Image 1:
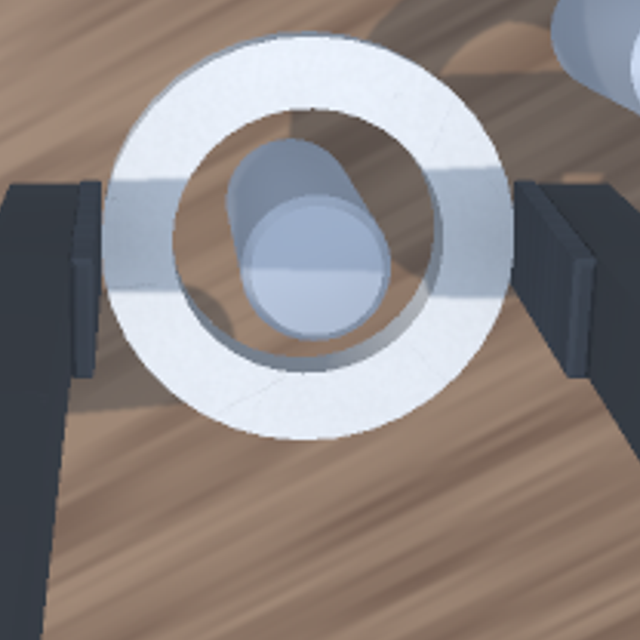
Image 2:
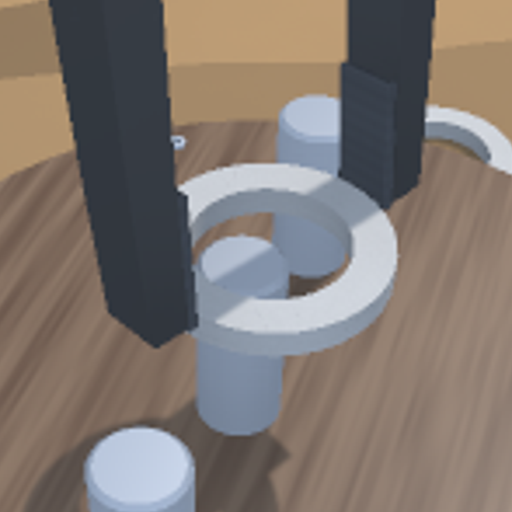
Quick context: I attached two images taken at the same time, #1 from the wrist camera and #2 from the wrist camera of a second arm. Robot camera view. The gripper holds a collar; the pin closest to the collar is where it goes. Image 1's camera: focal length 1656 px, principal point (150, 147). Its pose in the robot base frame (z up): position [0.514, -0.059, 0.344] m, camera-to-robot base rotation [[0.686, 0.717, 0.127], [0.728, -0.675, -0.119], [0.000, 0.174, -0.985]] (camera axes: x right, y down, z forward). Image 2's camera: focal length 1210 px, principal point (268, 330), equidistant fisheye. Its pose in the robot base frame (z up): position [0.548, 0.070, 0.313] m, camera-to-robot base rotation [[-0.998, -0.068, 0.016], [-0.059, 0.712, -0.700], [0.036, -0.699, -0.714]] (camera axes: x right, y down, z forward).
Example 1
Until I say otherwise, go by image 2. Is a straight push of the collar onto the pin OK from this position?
No. Move the collar 4.3 mm to the left. Then guide it straight on.
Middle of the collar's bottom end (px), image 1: (302, 230)
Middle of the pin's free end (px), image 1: (316, 270)
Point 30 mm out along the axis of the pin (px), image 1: (352, 359)
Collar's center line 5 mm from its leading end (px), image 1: (307, 242)
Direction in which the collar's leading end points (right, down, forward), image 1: [0.00, -0.17, 0.98]
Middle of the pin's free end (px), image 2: (242, 262)
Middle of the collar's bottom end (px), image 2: (269, 265)
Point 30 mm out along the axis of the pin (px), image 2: (247, 111)
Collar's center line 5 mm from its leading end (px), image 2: (270, 242)
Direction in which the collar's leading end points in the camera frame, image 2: [-0.04, 0.70, 0.72]
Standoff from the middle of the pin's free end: 1.5 mm
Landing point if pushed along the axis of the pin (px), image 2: (269, 272)
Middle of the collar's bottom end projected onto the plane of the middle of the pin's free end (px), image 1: (301, 227)
